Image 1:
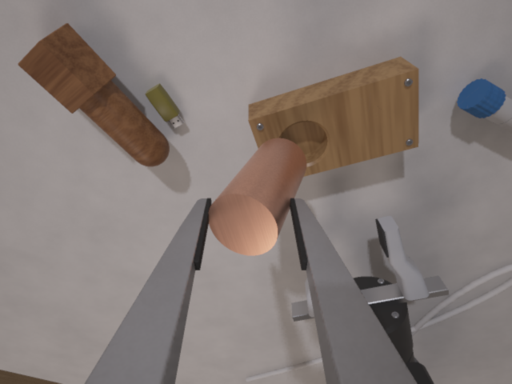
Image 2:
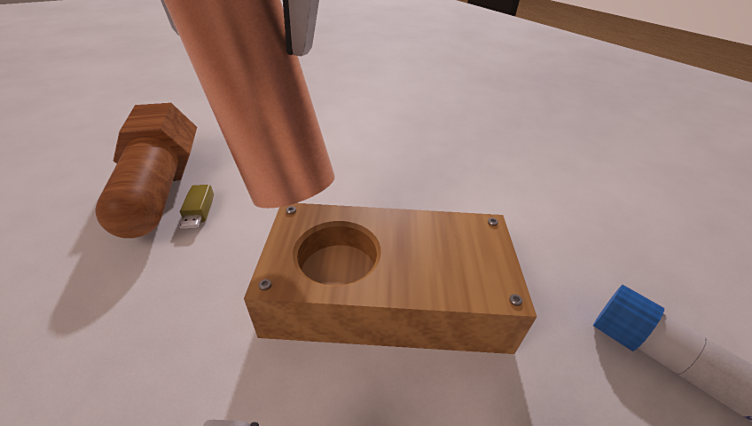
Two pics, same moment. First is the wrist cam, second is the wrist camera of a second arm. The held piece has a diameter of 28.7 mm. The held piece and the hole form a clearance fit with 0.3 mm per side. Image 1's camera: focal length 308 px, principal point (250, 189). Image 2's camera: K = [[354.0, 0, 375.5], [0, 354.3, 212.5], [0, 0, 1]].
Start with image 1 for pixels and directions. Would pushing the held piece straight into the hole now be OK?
Not yet. Tilt the held piece's back end 16 degrees right and 12 degrees farther from the camera, pivoting on its tip. Shift the held piece 15.0 mm right and 5.8 mm farther from the camera. Then slide it straight in.
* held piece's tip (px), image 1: (280, 163)
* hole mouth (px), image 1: (303, 145)
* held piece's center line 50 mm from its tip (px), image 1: (250, 211)
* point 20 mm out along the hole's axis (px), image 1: (308, 162)
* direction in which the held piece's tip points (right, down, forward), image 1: [0.33, -0.47, 0.82]
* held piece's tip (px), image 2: (294, 187)
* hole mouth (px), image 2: (337, 250)
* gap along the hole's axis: 23.0 mm
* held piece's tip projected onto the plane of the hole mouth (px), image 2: (301, 235)
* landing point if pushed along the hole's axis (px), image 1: (277, 142)
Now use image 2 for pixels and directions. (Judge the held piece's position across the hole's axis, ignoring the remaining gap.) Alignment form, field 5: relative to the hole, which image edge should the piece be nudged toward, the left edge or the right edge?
Right edge
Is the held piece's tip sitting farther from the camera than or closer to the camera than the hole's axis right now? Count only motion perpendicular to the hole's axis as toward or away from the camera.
farther
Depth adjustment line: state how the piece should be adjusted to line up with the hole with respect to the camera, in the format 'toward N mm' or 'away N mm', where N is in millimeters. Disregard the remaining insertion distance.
toward 10.0 mm
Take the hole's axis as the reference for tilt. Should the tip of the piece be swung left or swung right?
It should be swung left.
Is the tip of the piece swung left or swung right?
It's swung right.
